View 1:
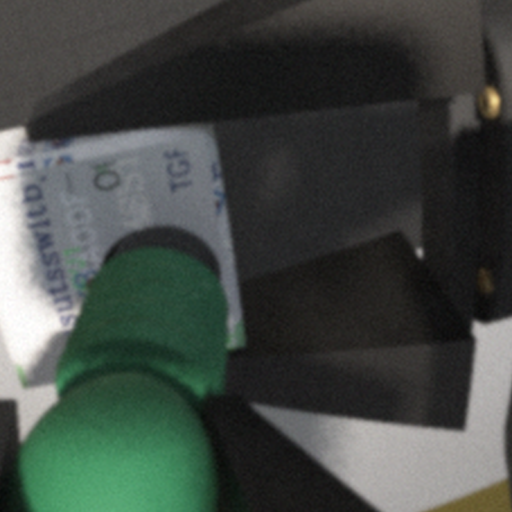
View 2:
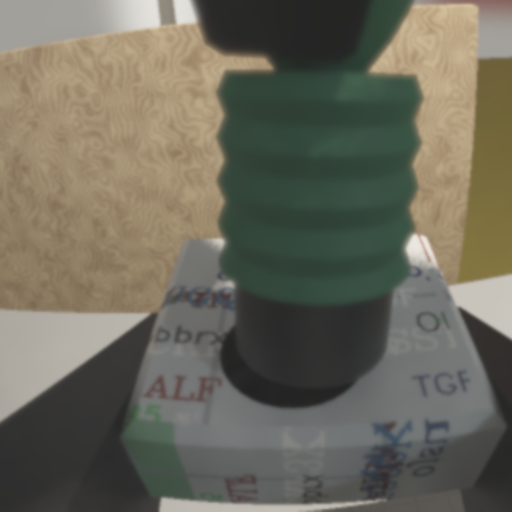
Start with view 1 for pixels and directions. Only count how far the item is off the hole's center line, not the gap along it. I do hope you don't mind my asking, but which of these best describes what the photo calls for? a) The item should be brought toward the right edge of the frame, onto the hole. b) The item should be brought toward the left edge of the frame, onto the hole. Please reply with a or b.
b
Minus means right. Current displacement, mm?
-1.8 mm
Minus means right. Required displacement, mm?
1.8 mm
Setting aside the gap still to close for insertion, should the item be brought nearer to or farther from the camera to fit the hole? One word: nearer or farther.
farther
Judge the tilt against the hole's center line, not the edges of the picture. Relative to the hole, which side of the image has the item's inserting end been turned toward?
Right
